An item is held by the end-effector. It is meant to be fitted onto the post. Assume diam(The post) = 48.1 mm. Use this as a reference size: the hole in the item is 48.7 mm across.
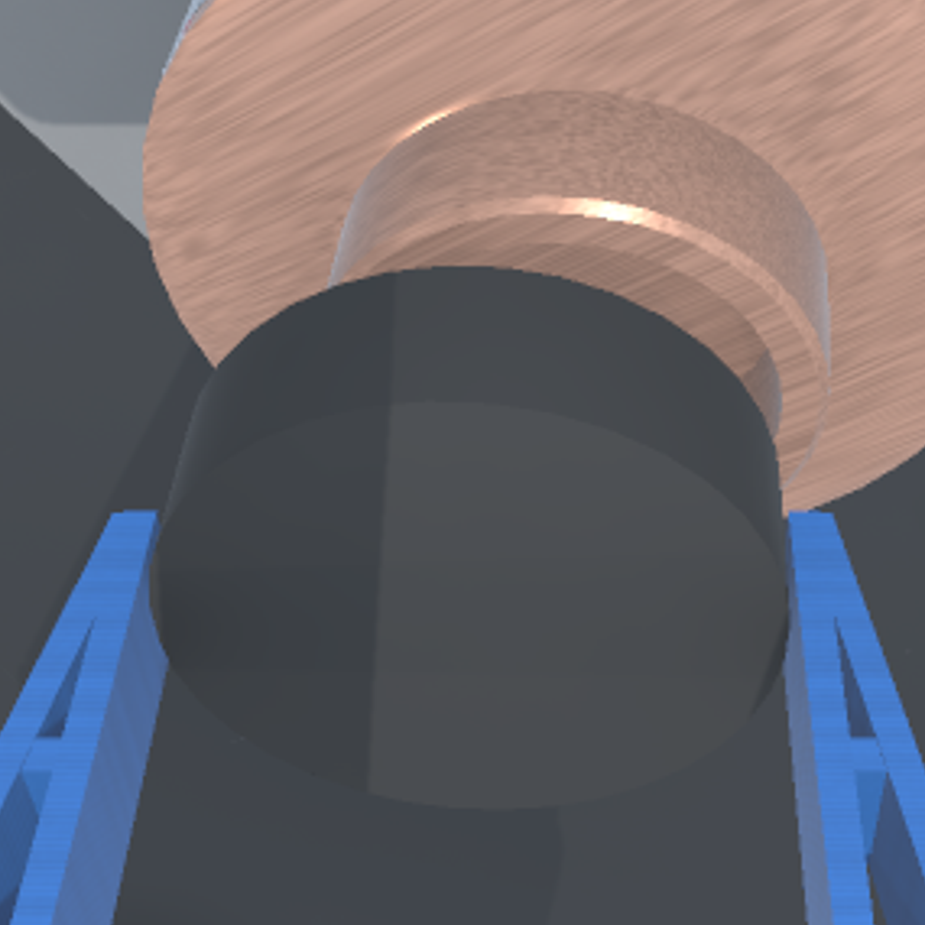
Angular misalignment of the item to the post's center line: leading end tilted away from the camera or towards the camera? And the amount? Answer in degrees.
away, 4°

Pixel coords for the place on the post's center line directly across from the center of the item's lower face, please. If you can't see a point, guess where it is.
[559, 481]

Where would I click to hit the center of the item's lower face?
[484, 491]

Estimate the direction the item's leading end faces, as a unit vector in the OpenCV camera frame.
[0.03, -0.69, 0.73]

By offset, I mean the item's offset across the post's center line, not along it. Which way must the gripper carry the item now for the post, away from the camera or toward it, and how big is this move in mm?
Toward the camera, 2.9 mm.

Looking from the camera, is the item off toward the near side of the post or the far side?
Far side

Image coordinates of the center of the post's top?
[568, 401]

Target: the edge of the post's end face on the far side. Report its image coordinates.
[544, 550]

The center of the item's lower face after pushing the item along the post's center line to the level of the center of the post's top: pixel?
[496, 411]

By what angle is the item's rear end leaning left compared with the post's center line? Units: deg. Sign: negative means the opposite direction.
-2

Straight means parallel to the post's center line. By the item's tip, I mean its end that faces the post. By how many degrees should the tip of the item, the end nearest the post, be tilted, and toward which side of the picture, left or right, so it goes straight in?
2° to the right

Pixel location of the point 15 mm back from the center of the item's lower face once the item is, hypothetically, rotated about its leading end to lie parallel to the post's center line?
[462, 628]

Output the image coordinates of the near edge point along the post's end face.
[598, 216]
